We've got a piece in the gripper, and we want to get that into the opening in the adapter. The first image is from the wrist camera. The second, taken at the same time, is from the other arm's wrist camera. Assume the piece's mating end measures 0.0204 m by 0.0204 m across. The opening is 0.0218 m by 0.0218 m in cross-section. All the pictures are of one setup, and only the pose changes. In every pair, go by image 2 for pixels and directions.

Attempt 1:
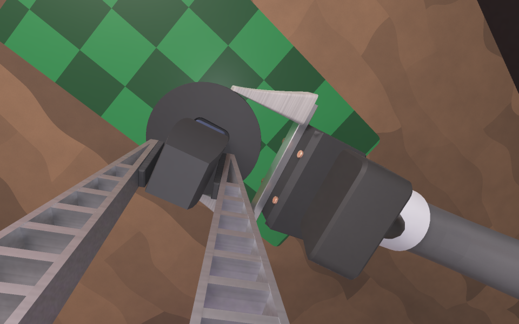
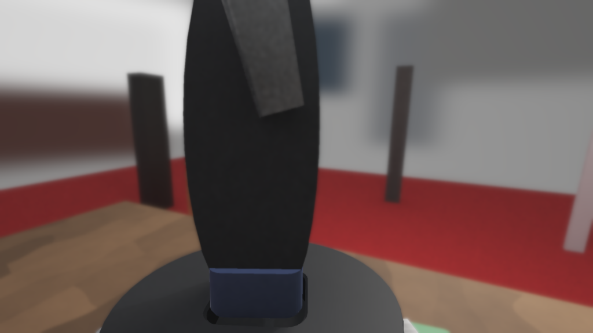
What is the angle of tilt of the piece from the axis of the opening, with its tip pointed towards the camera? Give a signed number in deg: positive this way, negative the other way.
0

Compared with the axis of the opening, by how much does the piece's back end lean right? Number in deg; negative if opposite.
0
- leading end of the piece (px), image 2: (260, 291)
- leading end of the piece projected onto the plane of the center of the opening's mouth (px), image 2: (260, 291)
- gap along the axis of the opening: 0.1 mm

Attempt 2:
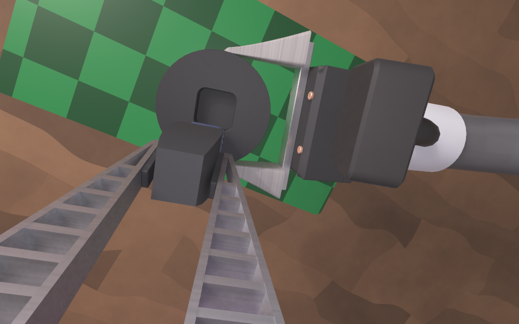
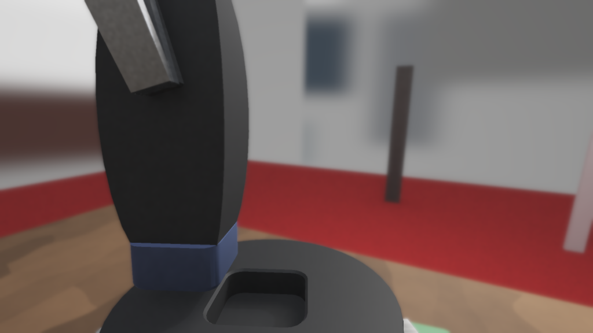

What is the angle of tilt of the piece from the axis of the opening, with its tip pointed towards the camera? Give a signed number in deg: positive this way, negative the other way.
0

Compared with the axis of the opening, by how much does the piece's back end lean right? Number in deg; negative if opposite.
0
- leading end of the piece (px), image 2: (191, 268)
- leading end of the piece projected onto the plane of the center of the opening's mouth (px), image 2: (191, 284)
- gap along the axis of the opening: 4.3 mm

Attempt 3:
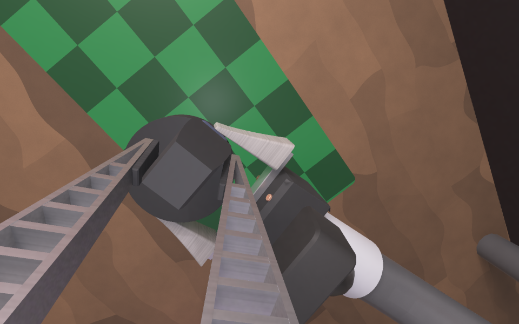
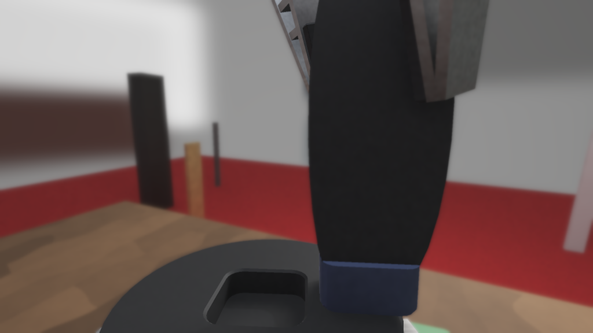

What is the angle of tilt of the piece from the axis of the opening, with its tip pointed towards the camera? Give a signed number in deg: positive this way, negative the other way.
1

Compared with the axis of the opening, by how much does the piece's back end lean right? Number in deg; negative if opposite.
0
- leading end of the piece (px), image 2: (361, 287)
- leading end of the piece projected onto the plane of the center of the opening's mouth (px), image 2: (361, 297)
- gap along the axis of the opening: 2.6 mm
